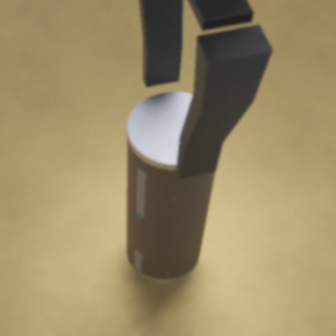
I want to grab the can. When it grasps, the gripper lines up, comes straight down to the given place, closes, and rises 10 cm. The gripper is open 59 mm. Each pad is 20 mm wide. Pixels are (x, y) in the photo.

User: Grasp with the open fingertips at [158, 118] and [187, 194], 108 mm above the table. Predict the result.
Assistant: It's held firmly, and lifts cleanly.
